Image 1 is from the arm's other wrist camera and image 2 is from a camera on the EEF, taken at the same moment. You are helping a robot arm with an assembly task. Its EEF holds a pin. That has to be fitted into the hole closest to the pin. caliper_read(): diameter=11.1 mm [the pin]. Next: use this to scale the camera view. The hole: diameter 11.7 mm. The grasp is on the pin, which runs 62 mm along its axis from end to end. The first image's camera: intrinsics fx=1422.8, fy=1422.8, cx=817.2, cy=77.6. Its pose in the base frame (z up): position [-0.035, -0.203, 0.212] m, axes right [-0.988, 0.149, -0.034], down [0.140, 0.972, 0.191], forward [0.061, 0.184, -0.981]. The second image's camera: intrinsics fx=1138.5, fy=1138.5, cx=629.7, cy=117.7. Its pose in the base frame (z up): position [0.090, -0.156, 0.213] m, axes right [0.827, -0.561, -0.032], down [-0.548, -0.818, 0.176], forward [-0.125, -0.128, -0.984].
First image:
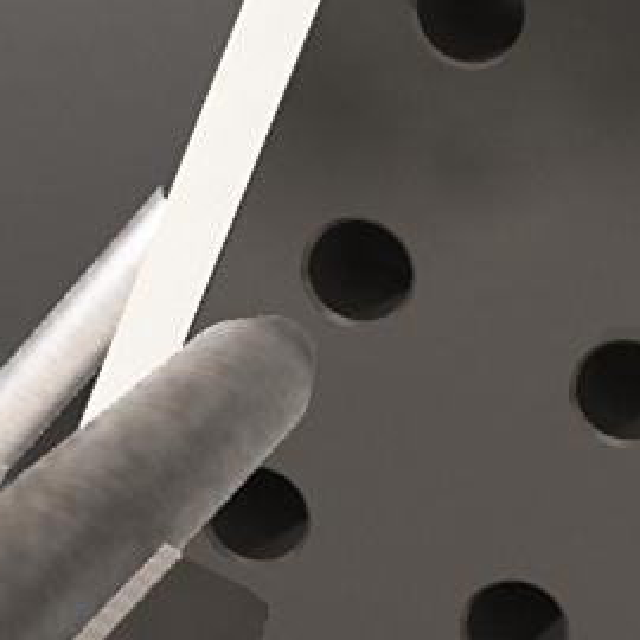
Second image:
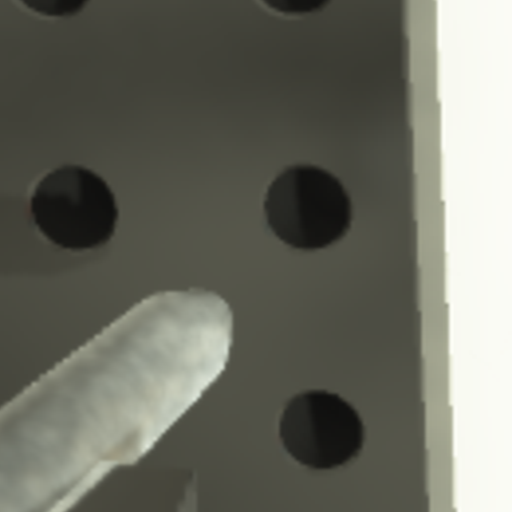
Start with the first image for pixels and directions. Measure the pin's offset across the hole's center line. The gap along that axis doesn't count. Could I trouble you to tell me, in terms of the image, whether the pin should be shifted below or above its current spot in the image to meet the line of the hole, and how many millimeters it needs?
Below, 3.1 mm
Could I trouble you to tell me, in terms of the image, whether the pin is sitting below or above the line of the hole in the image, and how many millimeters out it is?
Above, 3.1 mm
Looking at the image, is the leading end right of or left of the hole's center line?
Right
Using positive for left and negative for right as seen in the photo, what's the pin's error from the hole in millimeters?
-3.8 mm
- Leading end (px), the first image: (277, 352)
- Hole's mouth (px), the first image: (358, 273)
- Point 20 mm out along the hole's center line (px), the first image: (285, 340)
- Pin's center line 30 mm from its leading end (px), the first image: (98, 517)
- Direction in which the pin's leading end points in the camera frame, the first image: [0.03, -0.18, 0.98]
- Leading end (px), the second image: (201, 319)
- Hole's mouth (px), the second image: (305, 209)
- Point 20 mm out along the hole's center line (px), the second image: (252, 252)
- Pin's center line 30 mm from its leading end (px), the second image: (59, 446)
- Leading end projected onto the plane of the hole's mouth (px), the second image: (291, 241)
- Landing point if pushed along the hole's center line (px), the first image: (390, 246)
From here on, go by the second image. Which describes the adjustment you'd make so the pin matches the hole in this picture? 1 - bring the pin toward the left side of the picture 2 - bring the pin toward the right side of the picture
2
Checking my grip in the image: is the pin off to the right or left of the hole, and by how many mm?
Left, 2.1 mm
